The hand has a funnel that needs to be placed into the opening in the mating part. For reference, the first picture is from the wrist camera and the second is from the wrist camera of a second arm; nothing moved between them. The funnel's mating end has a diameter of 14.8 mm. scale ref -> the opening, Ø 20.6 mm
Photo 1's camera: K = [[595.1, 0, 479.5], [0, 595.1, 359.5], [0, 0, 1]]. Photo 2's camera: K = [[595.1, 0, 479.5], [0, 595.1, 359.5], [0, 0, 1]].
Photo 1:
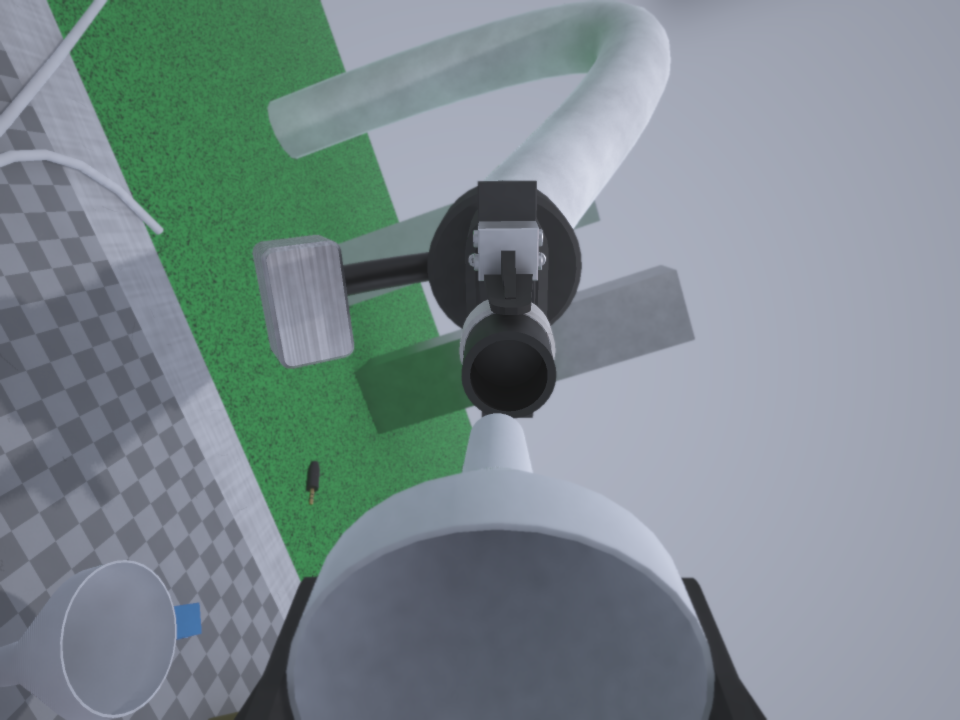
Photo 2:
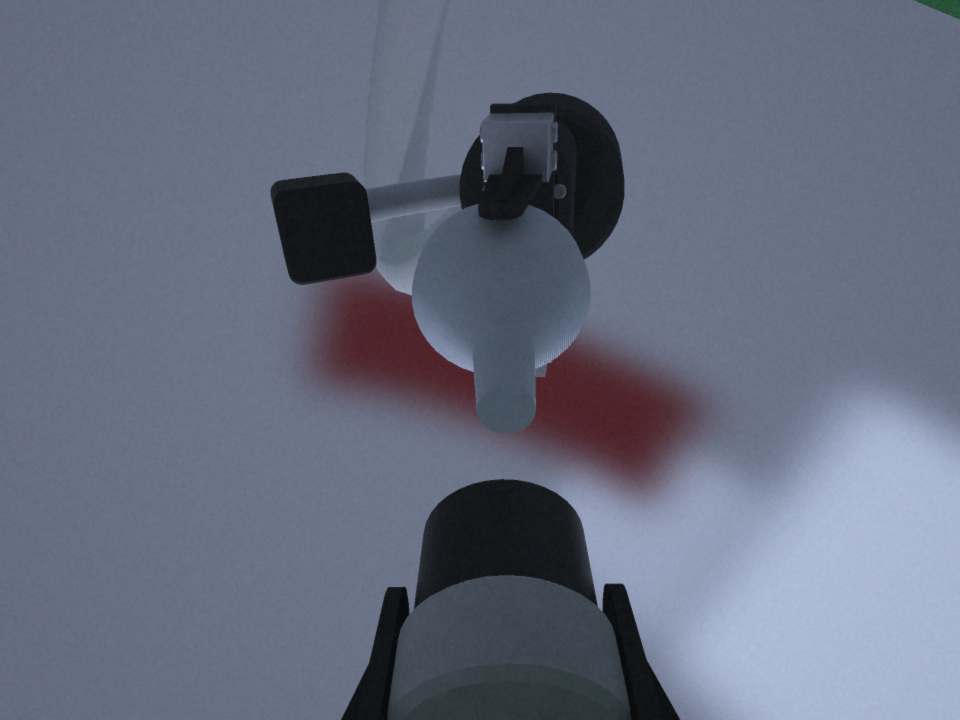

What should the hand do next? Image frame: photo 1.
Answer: Move the funnel 3.3 mm to the right. Then push it straight in.
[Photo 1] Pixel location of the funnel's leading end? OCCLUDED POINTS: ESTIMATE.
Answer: (497, 437)
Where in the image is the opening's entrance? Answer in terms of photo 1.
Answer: (508, 376)
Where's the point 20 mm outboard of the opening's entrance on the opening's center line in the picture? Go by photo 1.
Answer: (510, 409)
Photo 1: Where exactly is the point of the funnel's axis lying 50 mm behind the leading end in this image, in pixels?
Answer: (498, 611)
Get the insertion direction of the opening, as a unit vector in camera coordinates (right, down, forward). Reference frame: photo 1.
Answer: [0.02, -0.36, 0.93]
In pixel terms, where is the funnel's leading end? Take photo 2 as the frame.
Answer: (506, 409)
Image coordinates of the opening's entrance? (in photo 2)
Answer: (503, 540)
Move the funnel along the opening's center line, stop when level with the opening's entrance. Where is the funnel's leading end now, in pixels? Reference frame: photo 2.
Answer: (511, 525)
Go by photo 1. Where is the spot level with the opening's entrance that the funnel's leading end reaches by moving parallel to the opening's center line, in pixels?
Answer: (496, 381)
